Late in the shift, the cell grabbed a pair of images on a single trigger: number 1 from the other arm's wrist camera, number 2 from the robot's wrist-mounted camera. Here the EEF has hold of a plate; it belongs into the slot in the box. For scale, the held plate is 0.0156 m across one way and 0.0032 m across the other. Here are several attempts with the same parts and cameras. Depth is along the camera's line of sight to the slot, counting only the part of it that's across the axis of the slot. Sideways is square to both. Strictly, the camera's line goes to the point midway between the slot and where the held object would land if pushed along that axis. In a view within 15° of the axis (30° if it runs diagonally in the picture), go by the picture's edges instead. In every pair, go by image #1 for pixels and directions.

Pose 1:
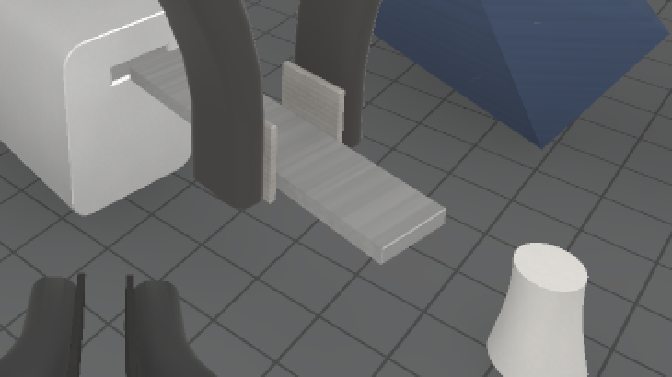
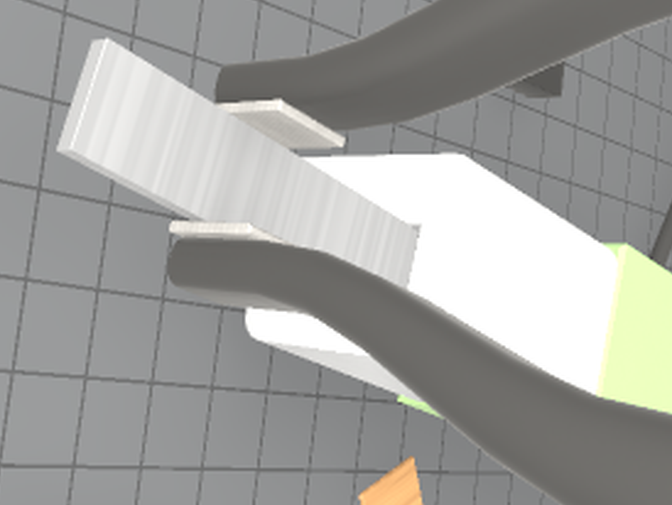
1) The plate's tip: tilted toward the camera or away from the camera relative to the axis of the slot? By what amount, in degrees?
away, 2°

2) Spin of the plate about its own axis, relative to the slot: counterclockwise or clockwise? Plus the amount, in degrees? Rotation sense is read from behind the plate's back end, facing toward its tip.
0°

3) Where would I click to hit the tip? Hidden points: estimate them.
(157, 61)

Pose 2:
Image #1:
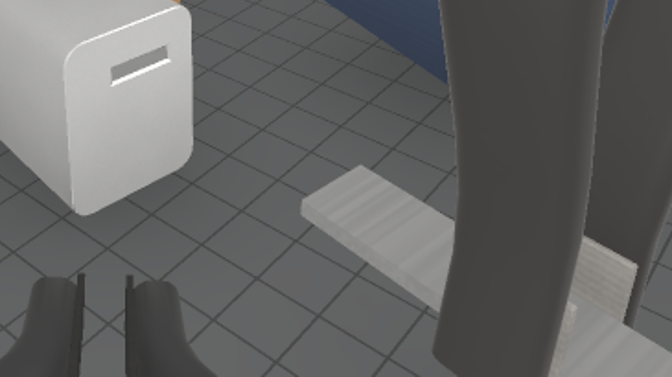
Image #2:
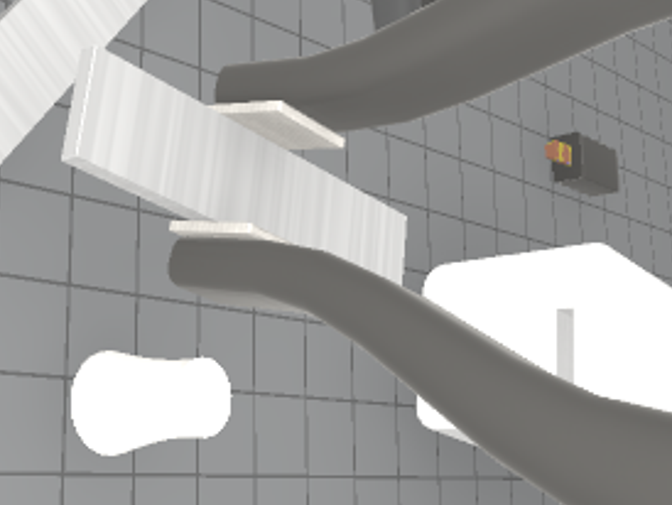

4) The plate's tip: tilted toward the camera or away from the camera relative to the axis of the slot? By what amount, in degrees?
0°

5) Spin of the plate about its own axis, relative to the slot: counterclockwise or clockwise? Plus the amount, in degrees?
0°

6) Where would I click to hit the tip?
(330, 188)
